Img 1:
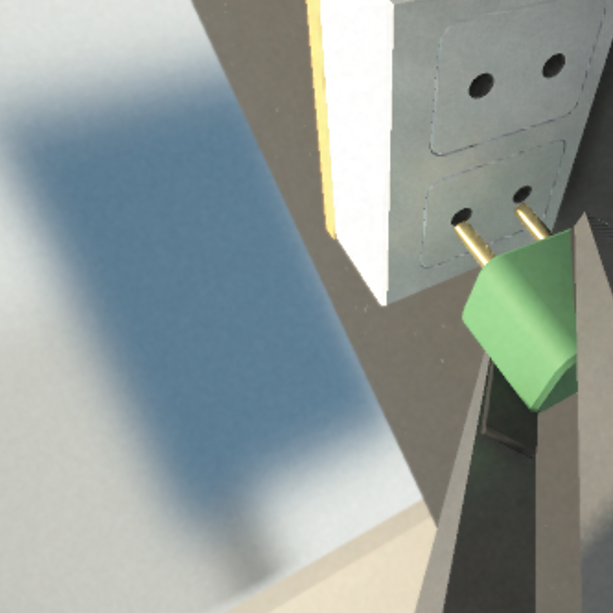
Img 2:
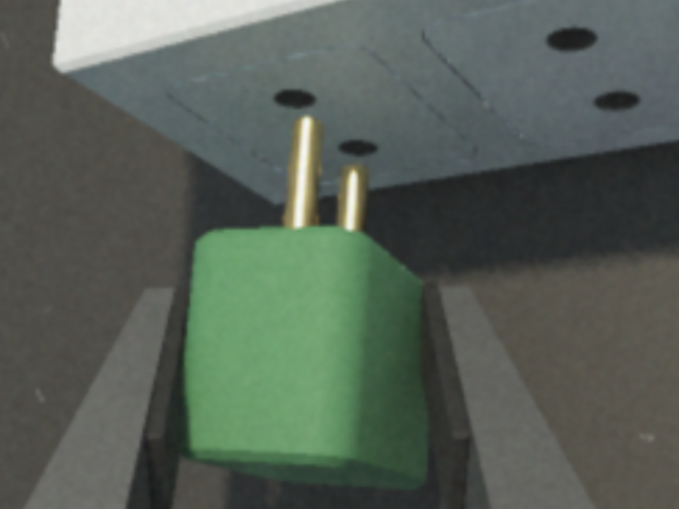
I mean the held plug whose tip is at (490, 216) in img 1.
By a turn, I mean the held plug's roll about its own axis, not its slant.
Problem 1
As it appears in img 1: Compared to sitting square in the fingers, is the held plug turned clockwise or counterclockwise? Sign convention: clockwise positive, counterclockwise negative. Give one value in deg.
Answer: -22
